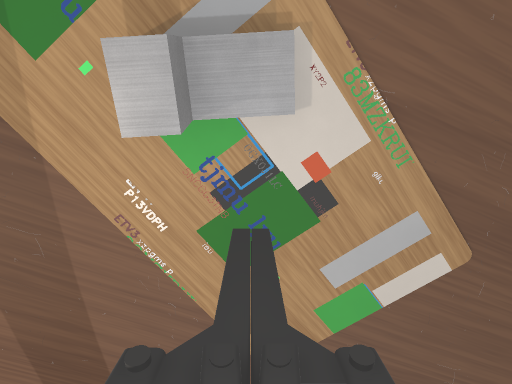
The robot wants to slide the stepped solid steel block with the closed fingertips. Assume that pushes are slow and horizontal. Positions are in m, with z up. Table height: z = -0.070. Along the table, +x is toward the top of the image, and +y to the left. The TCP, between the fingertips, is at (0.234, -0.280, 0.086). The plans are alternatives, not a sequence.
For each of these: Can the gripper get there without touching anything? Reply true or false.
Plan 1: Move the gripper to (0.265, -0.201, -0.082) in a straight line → false
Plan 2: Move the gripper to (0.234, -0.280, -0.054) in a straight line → true
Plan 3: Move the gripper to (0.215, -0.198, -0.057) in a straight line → true
